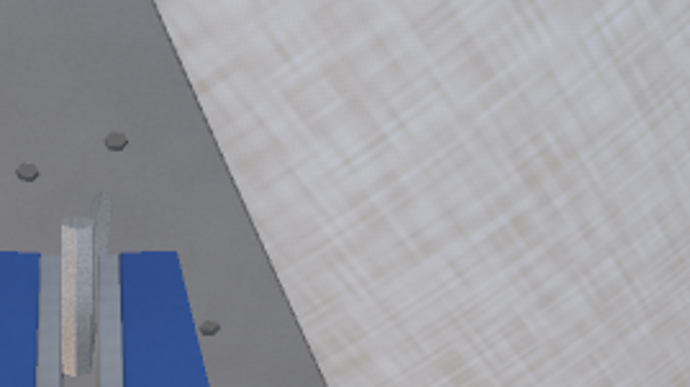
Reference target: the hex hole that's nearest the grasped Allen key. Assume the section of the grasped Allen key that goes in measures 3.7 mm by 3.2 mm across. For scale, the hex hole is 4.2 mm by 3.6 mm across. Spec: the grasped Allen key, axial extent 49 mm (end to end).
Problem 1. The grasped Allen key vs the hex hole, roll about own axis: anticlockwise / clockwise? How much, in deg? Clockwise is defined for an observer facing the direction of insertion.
Unclear from this view: probably between 47° clockwise and 14° clockwise. A closer look or another angle would help.
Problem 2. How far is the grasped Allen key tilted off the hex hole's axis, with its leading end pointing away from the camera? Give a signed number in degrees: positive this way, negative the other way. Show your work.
If it were straight, the grasped Allen key would be seen about 33° from end-on
It's seen about 22° from end-on
Its back end leans 33 - 22 = 11° nearer to the camera, so its leading end points further from the camera
Answer: 11
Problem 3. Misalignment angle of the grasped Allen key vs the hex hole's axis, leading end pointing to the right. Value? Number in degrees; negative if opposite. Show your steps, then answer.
Leading end at (102, 202)
30 mm back along its center line: (88, 287)
If it were straight, that would be at (106, 323)
The difference has a component of 16.2 px to the left
At about 8.02 px/mm, that's 16.2 / 8.02 = 2.0 mm
Its back end leans asin(2.0 / 30) = 4° that way, so its leading end points to the right
Answer: 4
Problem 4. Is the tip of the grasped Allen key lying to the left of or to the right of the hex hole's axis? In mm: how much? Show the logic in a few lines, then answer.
Leading end at (102, 202), hex hole at (115, 141)
Gap along the axis ≈ 17.3 mm
Pushed straight in, it lands at (100, 147)
Its miss has a component of 15.5 px to the left
Scale that way ≈ 6.01 px/mm
Offset = 15.5 / 6.01 = 2.6 mm
Answer: left, 2.6 mm
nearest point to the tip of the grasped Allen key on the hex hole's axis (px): (119, 195)
